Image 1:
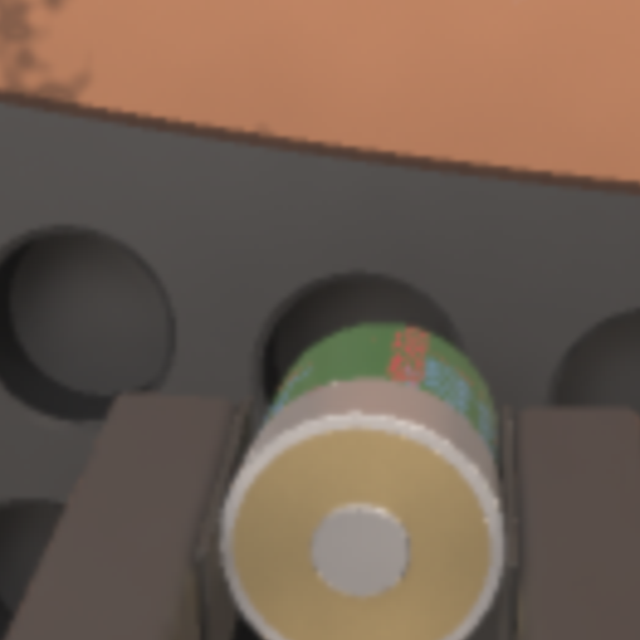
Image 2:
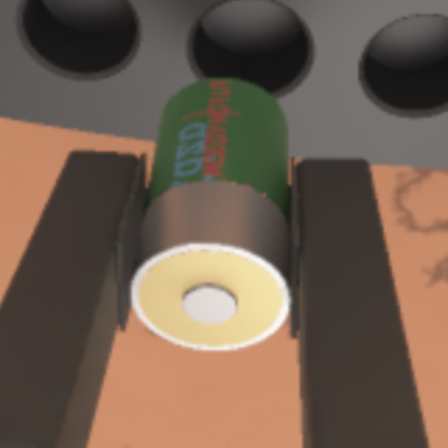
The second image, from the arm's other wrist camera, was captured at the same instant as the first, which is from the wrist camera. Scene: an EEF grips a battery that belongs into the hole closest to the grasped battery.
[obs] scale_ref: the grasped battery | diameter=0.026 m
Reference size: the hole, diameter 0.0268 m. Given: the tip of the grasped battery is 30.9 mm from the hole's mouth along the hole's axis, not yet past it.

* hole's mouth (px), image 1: [359, 377]
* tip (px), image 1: [384, 428]
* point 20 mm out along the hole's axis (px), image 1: [350, 408]
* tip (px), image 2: [223, 129]
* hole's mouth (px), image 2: [250, 51]
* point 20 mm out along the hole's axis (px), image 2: [248, 100]
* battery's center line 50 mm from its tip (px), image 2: [210, 300]
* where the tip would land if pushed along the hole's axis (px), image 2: [229, 51]
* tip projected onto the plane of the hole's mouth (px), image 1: [394, 377]
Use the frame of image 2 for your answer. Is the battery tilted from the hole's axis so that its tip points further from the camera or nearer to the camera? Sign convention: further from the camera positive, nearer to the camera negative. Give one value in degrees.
0
